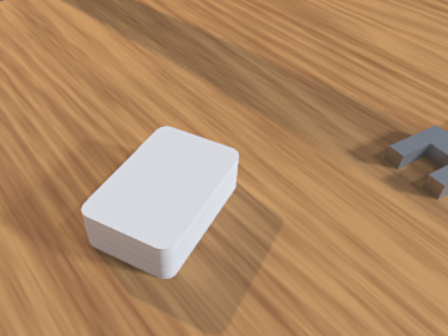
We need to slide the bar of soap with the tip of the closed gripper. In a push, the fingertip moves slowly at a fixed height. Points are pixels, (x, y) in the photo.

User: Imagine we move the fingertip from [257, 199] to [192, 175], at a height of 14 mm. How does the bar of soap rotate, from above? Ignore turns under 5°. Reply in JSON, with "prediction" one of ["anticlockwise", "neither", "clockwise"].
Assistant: {"prediction": "anticlockwise"}
